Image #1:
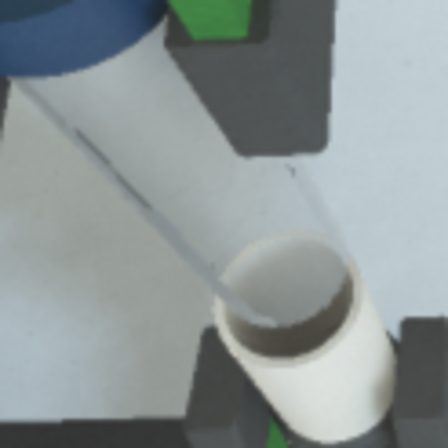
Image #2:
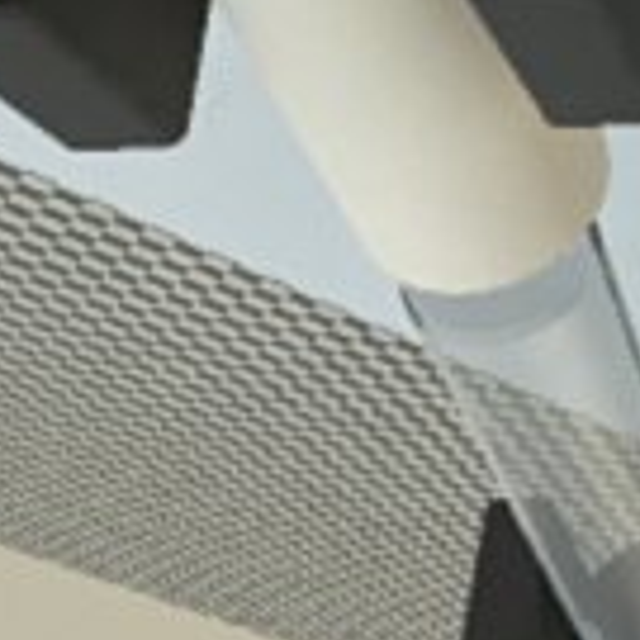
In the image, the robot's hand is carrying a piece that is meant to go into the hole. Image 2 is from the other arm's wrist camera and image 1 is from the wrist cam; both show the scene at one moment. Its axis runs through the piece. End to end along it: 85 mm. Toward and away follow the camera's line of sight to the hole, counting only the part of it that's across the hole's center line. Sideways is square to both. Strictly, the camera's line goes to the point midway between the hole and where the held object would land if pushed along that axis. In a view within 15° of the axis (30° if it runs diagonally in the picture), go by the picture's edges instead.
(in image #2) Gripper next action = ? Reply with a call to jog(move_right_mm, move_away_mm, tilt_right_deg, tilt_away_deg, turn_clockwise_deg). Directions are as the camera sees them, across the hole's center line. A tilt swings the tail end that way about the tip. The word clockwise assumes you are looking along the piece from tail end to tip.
jog(1.4, -0.9, 1, 4, 0)
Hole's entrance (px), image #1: [288, 296]
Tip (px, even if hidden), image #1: [283, 264]
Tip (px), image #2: [499, 255]
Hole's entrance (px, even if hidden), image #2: [483, 182]
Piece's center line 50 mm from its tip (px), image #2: [613, 516]
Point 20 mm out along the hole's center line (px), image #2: [540, 302]
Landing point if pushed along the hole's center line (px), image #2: [463, 182]
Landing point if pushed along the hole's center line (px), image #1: [301, 295]
